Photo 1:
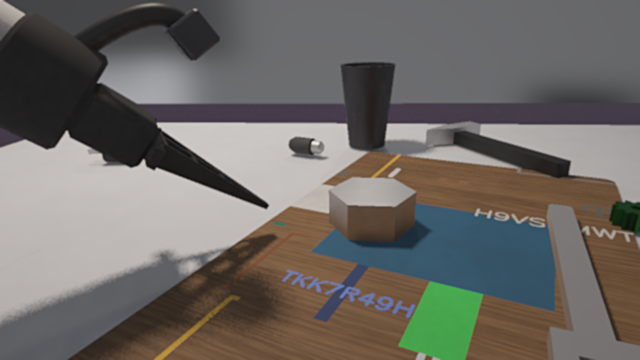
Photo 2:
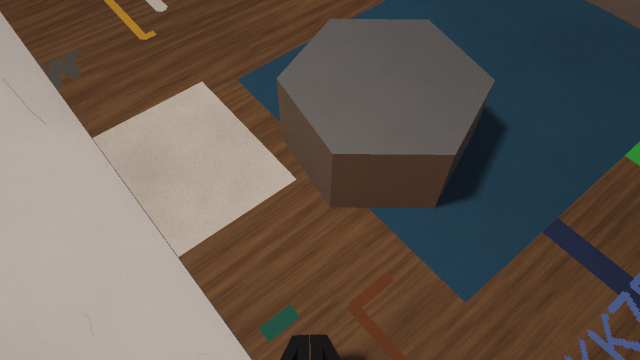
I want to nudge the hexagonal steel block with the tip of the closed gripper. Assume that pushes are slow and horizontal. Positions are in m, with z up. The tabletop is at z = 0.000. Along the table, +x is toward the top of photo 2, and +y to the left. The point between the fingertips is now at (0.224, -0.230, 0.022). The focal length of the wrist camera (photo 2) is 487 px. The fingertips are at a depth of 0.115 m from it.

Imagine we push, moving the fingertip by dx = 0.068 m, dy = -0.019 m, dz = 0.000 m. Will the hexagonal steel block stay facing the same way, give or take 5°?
Yes.

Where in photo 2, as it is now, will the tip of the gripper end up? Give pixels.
(372, 124)

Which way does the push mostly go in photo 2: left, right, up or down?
up

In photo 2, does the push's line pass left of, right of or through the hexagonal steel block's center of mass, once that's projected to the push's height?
Through it

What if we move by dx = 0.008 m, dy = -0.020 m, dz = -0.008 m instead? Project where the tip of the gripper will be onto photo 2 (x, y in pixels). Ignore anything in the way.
(387, 320)

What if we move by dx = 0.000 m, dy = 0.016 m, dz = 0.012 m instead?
(234, 326)

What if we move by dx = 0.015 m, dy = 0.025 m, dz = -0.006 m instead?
(215, 292)

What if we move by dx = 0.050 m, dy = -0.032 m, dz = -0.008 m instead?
(414, 186)
